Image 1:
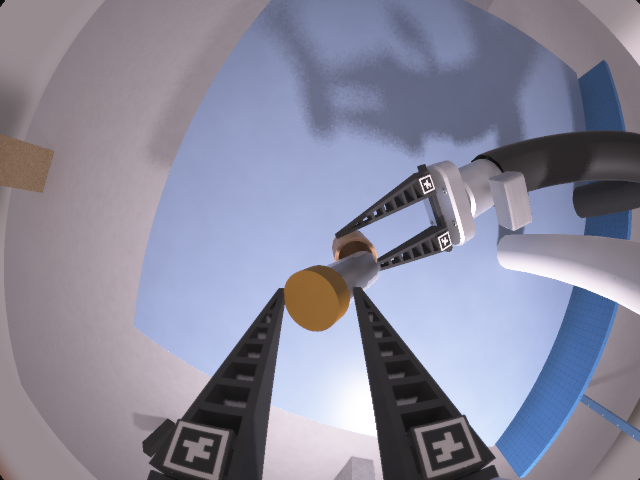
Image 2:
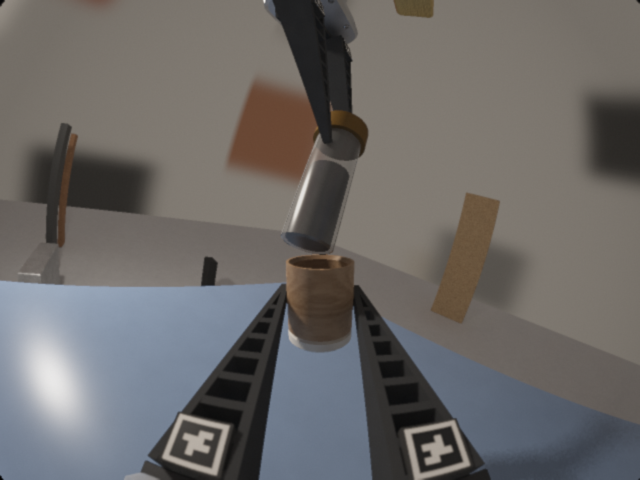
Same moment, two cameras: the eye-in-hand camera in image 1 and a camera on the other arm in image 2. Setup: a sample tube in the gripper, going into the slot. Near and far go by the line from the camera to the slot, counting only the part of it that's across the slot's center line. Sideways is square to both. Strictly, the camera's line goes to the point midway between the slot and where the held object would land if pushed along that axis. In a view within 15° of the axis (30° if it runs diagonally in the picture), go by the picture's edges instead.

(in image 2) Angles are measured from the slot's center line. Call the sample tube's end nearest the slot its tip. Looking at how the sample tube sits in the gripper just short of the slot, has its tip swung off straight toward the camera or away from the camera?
Its tip has swung 26° toward the camera.
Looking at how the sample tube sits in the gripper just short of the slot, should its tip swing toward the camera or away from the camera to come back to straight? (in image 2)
Its tip should swing 26° away from the camera.
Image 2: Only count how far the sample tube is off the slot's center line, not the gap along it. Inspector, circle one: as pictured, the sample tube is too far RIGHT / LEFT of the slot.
Left
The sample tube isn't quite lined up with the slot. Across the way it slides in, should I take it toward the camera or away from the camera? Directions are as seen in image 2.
away
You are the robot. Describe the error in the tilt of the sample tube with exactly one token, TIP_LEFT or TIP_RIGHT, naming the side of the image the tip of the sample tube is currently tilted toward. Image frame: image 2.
TIP_LEFT
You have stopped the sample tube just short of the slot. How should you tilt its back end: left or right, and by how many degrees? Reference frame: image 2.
Left, 16°
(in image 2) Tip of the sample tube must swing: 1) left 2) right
2
